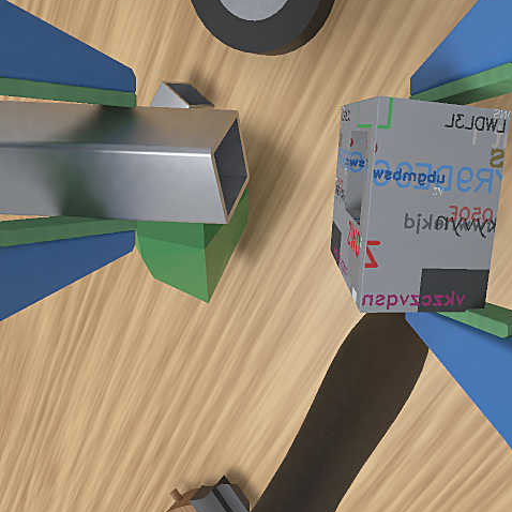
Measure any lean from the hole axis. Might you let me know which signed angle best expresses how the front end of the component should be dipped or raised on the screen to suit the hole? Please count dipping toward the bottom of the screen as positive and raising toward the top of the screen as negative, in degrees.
+2°

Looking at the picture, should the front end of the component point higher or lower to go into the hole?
lower

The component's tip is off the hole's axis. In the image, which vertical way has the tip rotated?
Up

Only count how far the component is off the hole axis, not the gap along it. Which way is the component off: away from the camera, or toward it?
away

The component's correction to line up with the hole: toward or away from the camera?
Toward

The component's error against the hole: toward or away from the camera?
Away

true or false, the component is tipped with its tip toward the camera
true

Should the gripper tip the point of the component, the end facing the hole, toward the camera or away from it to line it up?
Away from it
